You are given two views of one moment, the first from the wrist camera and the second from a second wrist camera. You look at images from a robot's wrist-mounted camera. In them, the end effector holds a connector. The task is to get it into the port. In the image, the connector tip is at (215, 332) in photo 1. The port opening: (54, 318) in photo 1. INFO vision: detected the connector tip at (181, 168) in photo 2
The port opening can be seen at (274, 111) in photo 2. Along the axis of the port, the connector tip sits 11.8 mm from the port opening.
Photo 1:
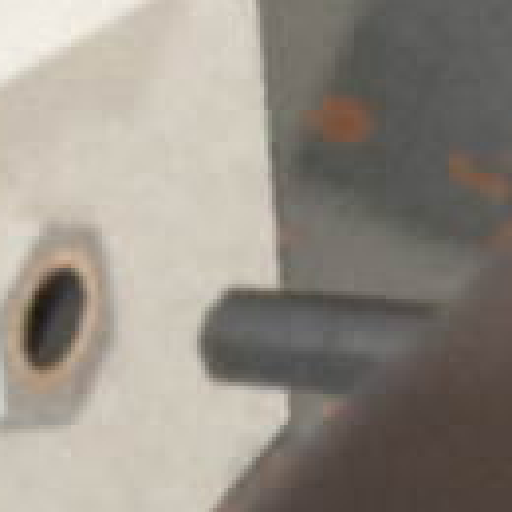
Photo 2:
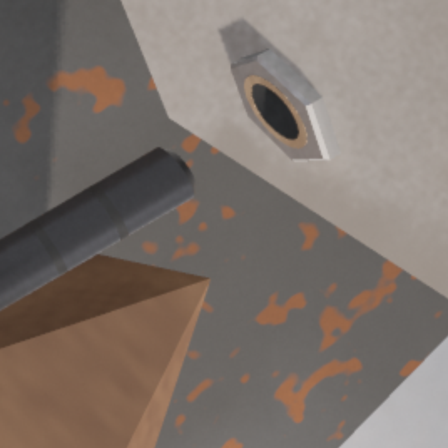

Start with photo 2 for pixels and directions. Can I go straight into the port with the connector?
Yes. It's lined up and straight, so push it straight in.
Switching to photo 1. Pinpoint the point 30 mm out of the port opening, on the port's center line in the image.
(475, 358)
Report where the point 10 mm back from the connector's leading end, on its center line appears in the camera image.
(356, 346)
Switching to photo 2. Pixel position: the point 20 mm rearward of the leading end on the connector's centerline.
(22, 261)
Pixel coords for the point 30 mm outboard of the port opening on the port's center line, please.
(35, 251)
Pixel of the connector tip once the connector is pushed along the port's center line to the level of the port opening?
(275, 113)
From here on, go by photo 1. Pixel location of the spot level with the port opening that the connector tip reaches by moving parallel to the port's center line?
(53, 317)
